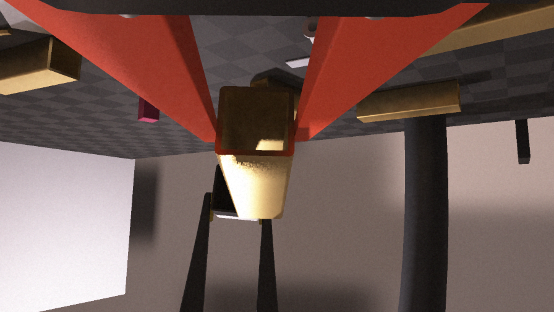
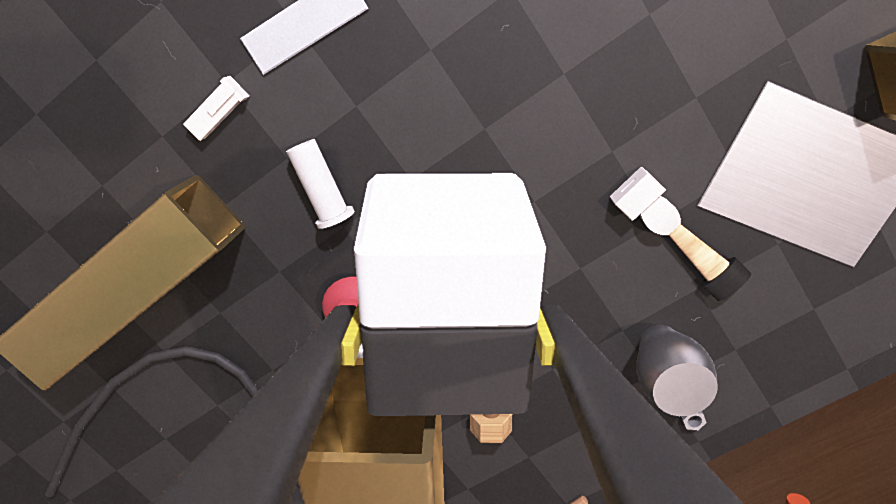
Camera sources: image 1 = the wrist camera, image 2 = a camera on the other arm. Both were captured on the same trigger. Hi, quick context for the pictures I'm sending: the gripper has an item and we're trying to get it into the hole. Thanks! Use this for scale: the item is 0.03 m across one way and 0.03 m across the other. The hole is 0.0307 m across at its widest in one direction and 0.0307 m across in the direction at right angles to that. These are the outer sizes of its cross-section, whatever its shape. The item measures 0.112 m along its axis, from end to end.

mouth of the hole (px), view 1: [237, 188]
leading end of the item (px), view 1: [260, 196]
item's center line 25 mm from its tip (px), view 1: [260, 185]
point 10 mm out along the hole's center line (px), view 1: [236, 185]
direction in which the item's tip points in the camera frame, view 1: [-0.02, 0.37, 0.93]
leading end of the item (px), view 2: [370, 405]
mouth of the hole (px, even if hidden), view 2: [446, 360]
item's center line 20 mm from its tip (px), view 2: [377, 460]
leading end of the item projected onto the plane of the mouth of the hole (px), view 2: [368, 377]
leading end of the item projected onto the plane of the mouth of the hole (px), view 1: [260, 198]
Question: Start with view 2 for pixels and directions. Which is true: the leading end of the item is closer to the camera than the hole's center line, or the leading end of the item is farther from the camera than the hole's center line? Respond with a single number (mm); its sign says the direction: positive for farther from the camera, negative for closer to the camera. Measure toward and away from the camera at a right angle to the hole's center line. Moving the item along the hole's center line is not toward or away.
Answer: -4.6
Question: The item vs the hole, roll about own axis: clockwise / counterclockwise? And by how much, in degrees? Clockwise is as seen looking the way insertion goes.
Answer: 4 deg counterclockwise
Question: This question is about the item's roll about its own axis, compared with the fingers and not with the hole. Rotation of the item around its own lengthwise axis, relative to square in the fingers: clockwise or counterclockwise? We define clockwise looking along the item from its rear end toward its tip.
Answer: clockwise
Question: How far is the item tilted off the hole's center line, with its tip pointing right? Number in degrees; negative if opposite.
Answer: -2
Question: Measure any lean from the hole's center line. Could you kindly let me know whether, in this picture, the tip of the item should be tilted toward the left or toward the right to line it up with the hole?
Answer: The tip should be tilted toward the right.
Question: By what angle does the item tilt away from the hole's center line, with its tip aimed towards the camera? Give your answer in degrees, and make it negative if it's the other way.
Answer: 5
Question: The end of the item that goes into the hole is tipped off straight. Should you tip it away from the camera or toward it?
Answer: away
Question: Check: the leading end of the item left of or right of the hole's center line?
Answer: left
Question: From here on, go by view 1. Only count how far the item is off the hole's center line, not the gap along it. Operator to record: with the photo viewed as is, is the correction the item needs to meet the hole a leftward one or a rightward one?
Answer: Leftward
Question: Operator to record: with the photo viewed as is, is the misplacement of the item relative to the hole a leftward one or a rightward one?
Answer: Rightward
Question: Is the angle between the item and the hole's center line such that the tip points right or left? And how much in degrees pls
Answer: 1 deg right
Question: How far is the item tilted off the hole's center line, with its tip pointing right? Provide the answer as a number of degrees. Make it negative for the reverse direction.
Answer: 1
